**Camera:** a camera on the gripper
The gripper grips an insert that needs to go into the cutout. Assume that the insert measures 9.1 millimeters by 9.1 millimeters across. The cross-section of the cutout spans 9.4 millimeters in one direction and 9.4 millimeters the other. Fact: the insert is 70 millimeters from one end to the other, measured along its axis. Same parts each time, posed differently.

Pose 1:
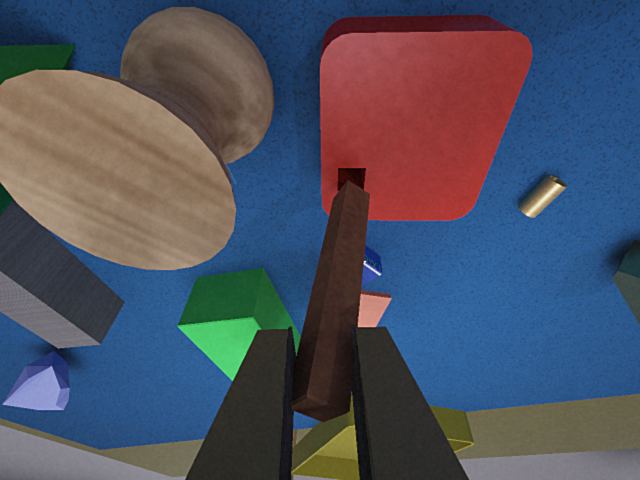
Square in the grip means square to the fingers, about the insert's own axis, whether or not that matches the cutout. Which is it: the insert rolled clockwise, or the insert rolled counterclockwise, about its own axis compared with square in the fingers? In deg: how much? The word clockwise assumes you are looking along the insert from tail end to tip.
32° clockwise
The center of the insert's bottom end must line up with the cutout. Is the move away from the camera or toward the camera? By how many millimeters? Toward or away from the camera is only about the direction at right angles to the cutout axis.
3.2 mm toward
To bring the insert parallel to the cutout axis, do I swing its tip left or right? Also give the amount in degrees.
8° left
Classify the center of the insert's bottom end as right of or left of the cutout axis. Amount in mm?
0.3 mm left
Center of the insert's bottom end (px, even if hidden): (351, 195)

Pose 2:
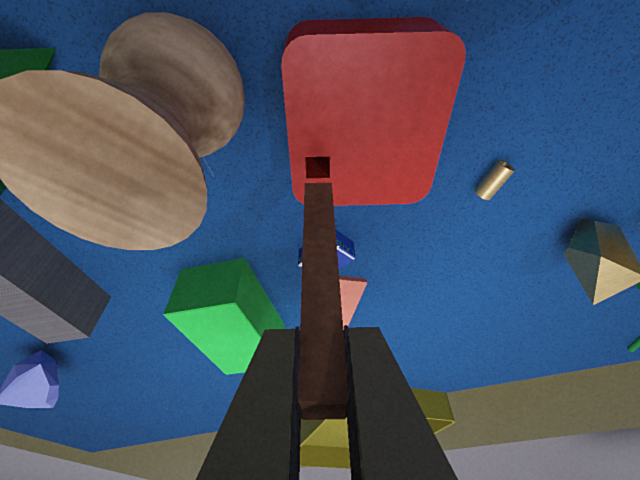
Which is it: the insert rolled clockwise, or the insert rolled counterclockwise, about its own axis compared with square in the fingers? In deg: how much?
0°
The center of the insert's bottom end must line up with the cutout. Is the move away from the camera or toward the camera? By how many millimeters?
0.0 mm
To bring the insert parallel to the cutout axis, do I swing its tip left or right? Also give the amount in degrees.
0°
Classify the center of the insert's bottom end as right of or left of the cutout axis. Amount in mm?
0.0 mm
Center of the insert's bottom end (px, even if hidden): (318, 193)

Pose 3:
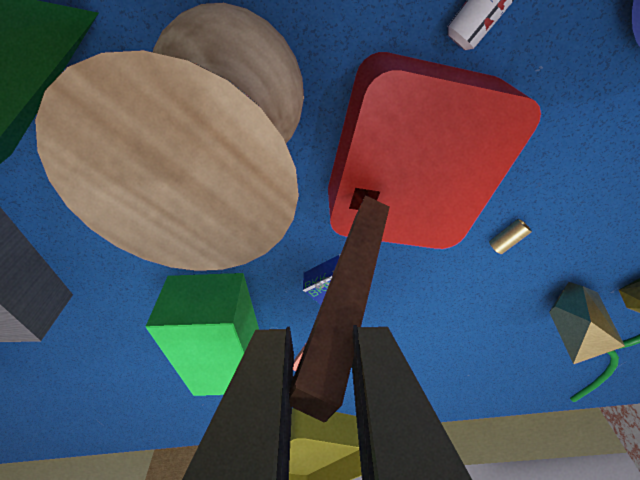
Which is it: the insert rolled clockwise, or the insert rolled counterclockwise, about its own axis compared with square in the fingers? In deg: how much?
19° clockwise
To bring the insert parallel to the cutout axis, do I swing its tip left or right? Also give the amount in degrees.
16° left
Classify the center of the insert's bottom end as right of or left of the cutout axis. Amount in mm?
2.0 mm right
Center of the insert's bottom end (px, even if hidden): (372, 210)

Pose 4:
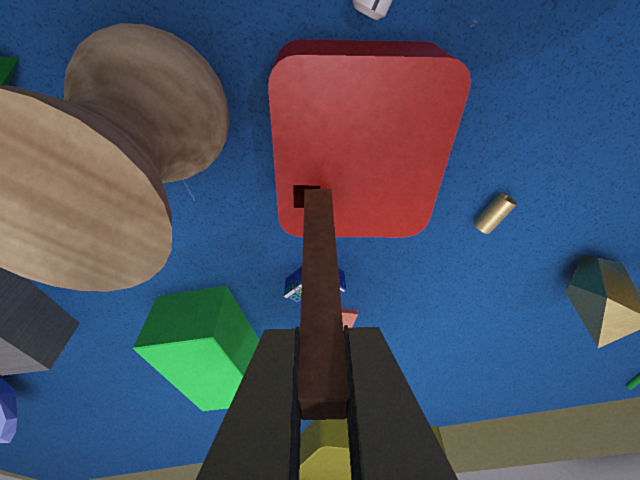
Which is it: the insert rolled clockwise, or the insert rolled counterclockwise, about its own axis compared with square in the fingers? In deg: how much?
0°
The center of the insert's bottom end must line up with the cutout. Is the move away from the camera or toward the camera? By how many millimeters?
1.0 mm toward
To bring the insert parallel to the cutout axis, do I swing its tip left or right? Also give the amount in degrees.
0°
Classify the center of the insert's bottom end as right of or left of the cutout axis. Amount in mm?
4.0 mm right
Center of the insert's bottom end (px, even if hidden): (318, 199)

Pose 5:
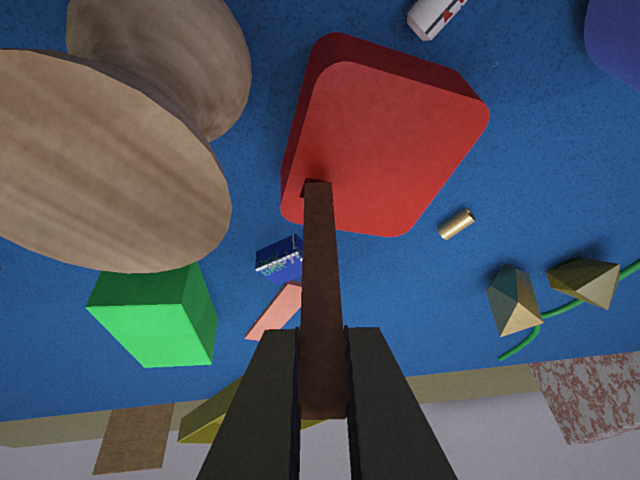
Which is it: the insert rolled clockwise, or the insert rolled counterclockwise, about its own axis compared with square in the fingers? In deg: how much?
0°
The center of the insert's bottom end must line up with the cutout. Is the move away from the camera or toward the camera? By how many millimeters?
2.0 mm away
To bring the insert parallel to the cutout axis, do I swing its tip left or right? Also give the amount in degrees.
3° left
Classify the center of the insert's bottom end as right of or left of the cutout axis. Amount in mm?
1.1 mm right
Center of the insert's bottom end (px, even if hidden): (318, 193)

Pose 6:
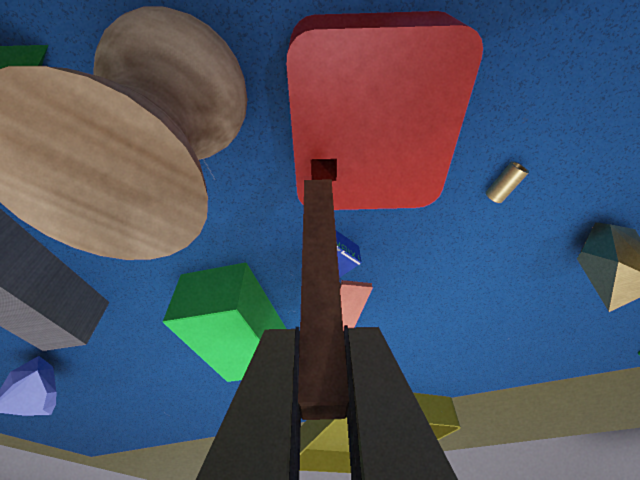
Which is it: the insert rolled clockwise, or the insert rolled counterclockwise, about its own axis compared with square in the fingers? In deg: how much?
0°
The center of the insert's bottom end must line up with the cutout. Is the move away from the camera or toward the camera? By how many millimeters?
1.1 mm toward
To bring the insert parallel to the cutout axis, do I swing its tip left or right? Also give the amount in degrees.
0°
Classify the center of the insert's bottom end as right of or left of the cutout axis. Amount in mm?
2.3 mm left
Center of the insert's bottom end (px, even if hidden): (318, 190)

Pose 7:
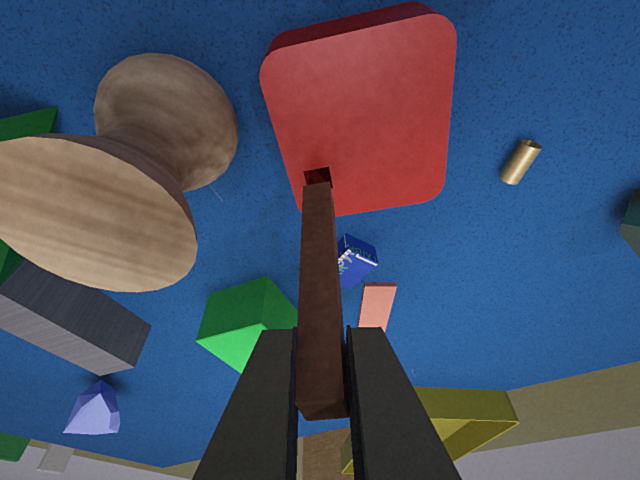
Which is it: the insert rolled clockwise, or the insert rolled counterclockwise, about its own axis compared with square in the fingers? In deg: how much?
10° counterclockwise
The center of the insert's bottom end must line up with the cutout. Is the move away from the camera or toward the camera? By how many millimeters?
0.1 mm away
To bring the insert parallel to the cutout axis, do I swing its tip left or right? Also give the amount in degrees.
0°
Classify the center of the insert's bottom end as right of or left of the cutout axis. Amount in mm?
0.0 mm
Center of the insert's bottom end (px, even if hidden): (318, 193)

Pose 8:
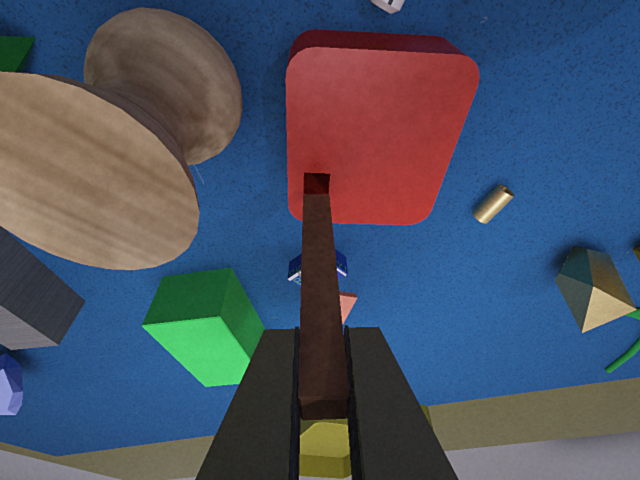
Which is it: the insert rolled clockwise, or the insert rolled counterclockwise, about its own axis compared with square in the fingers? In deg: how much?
0°
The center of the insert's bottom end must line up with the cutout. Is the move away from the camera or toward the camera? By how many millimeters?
3.9 mm toward
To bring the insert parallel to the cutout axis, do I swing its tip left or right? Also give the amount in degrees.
1° right
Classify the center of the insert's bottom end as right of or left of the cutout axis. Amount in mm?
0.1 mm left
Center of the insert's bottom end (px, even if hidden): (316, 204)
